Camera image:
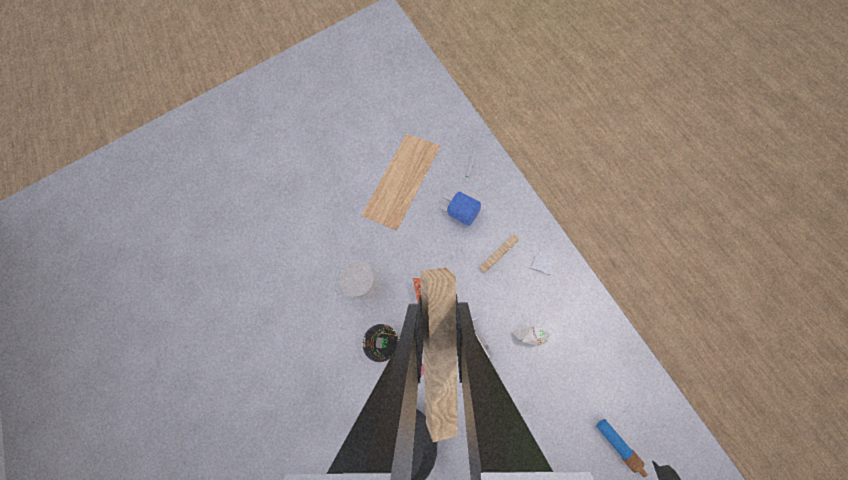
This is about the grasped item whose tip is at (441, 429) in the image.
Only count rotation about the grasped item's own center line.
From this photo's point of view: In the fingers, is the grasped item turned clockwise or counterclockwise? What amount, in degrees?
Counterclockwise, 17°

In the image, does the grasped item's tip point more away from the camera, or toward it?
Away

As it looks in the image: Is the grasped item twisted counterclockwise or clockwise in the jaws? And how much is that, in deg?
Counterclockwise, 17°

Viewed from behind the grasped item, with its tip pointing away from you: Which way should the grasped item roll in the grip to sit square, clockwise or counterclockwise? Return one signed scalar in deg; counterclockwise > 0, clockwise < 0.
-17

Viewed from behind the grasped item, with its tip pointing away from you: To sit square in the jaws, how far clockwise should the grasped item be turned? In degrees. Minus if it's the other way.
17
